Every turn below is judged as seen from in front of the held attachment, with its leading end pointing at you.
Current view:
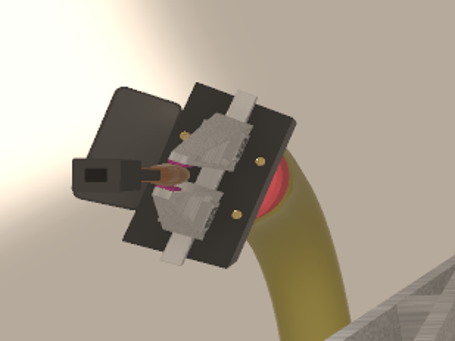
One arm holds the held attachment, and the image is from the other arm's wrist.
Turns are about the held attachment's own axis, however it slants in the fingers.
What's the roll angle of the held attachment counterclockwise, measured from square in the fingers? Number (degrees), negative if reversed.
20
